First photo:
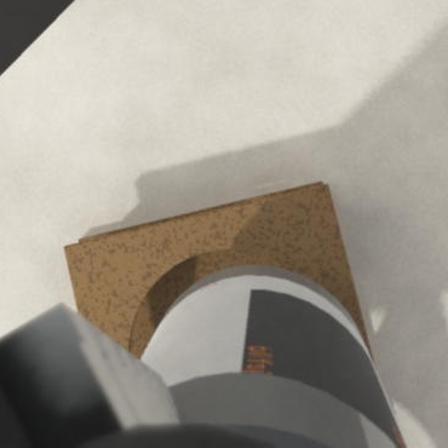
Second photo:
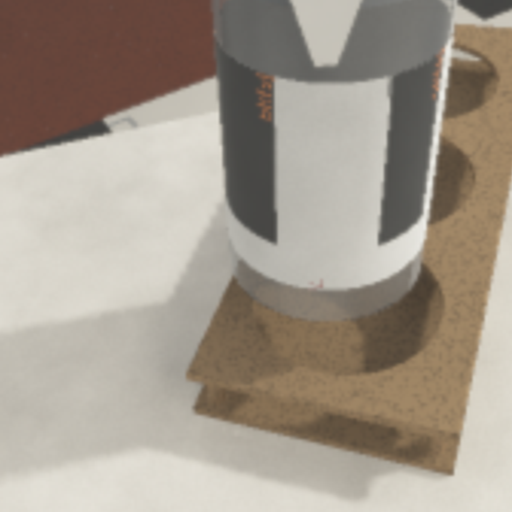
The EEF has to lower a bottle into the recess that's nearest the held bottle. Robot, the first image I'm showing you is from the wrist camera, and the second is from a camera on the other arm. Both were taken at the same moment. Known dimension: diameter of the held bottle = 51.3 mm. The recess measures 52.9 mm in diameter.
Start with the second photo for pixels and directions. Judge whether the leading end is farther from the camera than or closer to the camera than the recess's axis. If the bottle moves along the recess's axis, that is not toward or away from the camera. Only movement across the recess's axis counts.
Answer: Farther

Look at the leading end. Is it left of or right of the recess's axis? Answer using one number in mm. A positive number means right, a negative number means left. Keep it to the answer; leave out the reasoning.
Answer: -5.8

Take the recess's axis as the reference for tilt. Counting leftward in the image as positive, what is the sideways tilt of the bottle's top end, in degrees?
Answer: -3°

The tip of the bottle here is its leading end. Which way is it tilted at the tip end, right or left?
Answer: left

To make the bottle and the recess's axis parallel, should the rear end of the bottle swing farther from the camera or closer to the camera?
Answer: Closer
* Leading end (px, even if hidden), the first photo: (258, 373)
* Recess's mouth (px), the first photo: (231, 354)
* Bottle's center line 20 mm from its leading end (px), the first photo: (256, 408)
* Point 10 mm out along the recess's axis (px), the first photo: (229, 366)
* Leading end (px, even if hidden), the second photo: (324, 257)
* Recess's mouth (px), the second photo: (346, 300)
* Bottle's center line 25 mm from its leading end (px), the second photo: (326, 185)
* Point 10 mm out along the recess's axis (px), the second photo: (346, 275)
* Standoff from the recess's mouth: 13.5 mm
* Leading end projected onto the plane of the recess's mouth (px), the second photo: (325, 291)
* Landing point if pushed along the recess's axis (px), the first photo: (257, 356)
